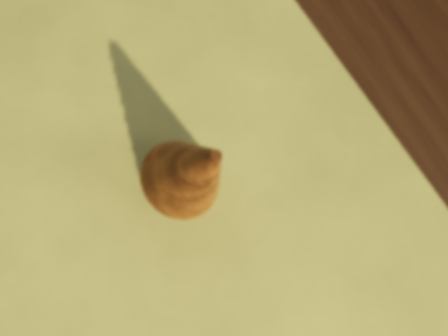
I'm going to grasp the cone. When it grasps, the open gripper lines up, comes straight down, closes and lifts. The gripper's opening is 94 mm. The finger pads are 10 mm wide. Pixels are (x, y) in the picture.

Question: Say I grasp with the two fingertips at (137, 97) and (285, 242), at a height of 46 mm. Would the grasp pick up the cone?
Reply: Yes
